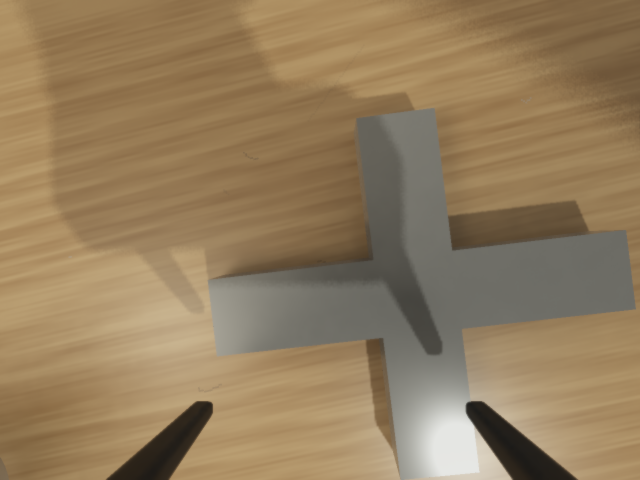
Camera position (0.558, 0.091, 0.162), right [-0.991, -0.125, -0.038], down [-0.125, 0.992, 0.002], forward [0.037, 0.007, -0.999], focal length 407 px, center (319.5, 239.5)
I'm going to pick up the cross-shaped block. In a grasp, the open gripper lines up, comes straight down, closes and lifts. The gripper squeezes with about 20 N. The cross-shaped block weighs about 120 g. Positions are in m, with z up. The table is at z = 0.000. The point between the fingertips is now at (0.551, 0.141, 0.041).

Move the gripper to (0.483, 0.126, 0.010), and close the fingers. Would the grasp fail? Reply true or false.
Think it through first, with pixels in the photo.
Open fingertips: (421, 360) and (629, 360)
Their height above the table: 0.010 m
Way in: a finger hits the cross-shaped block at (423, 362).
Answer: true
